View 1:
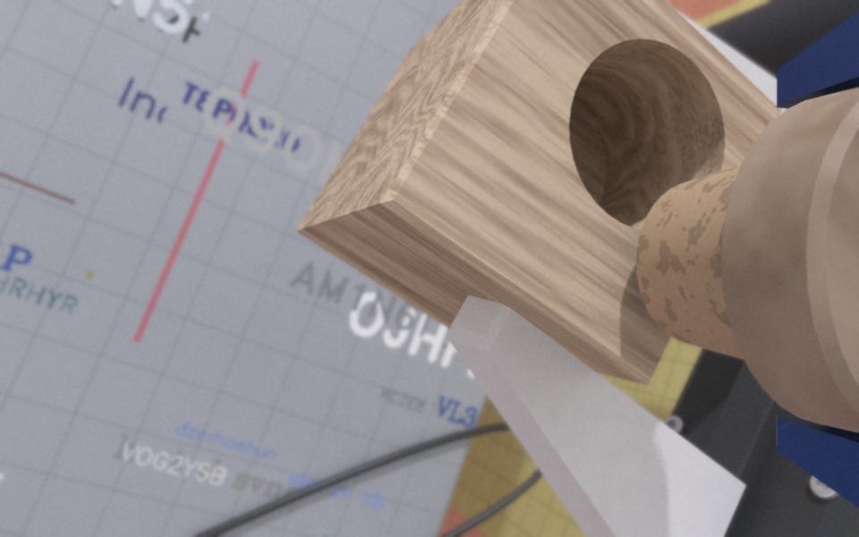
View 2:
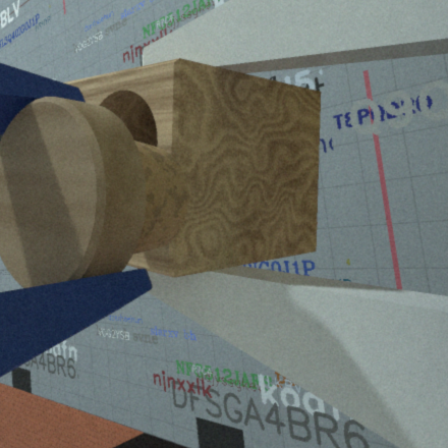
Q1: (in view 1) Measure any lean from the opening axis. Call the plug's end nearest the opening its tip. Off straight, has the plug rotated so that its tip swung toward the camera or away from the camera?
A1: Toward the camera

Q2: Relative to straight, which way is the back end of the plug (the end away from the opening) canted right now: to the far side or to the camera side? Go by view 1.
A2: Far side

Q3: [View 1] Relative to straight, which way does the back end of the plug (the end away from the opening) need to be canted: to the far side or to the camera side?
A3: Camera side

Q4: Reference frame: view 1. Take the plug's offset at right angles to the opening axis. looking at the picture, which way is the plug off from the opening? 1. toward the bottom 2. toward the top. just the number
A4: 1

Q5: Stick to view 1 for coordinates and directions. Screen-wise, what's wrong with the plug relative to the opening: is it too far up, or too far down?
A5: It's too far down on the screen.

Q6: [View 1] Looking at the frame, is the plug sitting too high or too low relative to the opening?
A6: Too low

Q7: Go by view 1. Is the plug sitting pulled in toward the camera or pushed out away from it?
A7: Pushed out away from the camera, 2.8 mm.
